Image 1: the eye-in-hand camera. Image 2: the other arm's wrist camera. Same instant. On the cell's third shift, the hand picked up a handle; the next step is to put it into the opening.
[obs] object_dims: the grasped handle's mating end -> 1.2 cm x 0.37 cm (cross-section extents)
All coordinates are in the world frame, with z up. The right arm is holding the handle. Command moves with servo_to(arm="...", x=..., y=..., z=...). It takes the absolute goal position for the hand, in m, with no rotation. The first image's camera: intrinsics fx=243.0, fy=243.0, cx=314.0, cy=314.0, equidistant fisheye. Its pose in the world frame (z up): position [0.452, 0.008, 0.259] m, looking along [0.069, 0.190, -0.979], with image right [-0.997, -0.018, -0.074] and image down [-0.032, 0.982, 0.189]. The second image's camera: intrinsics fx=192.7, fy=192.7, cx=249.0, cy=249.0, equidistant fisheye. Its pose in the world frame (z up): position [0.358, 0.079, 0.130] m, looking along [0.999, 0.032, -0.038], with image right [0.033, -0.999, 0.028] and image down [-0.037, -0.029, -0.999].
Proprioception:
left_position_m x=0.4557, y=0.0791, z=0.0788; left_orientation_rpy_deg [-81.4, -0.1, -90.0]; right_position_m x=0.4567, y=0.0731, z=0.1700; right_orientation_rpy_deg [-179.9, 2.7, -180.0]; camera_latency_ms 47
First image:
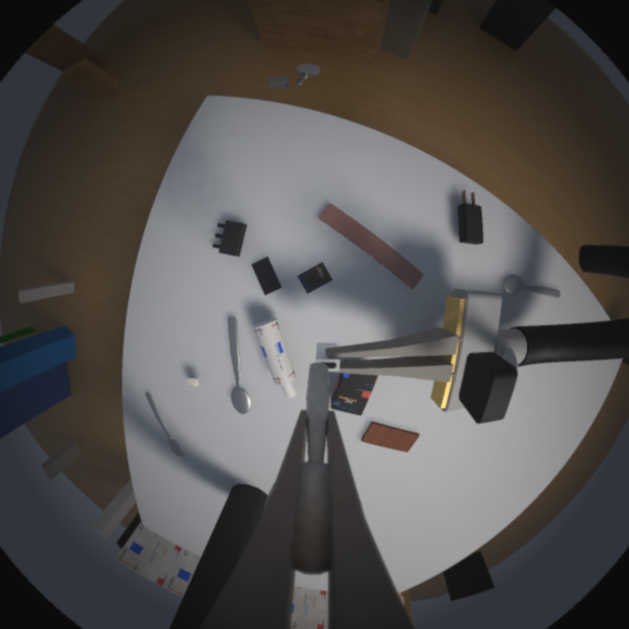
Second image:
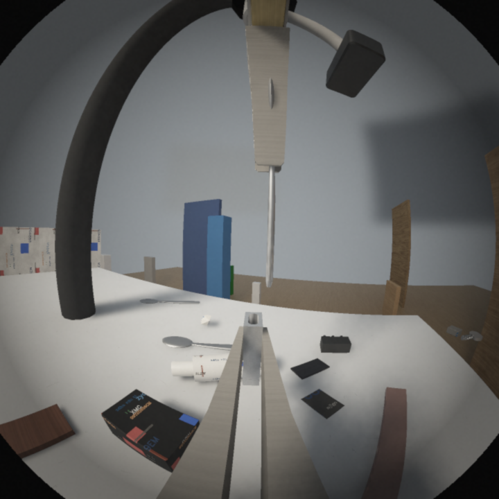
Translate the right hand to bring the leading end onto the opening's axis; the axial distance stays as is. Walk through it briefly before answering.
Now at x=0.4567, y=0.0731, z=0.1700
Move by x=-0.0066, y=0.0077, z=-0.0003
x: 0.4567 - 0.0066 = 0.4501
y: 0.0731 + 0.0077 = 0.0808
z: 0.1700 - 0.0003 = 0.1697
=> servo_to(arm="right", x=0.4501, y=0.0808, z=0.1697)
